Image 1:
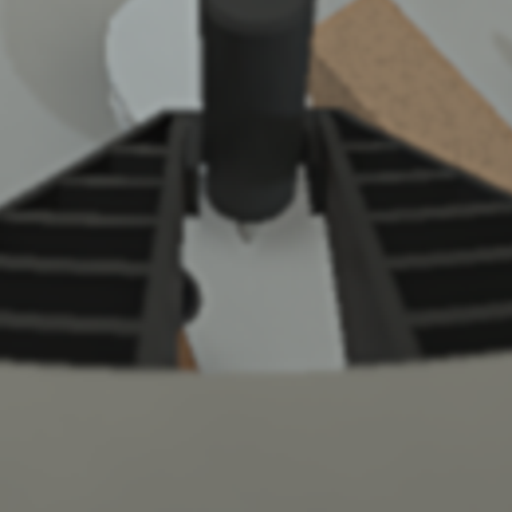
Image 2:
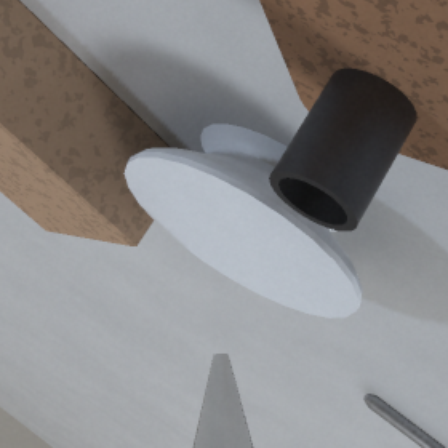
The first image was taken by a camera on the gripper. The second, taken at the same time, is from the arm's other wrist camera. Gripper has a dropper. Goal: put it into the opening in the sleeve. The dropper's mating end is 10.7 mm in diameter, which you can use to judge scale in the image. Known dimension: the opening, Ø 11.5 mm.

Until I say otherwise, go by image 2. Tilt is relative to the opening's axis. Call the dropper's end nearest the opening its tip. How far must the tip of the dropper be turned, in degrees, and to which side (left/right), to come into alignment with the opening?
31 degrees, right
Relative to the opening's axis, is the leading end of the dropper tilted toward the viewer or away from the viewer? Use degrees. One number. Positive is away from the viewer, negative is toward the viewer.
+7
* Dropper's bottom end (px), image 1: (247, 238)
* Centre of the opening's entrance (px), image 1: (167, 291)
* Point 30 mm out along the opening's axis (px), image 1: (258, 223)
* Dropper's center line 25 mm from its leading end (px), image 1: (251, 164)
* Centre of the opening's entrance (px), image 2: (312, 201)
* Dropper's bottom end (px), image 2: (221, 355)
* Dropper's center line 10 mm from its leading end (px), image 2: (222, 430)
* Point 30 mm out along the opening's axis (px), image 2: (209, 376)
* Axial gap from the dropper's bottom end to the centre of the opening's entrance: 26.9 mm
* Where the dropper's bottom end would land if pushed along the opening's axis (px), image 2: (313, 198)
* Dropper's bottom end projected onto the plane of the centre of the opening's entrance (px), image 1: (167, 298)
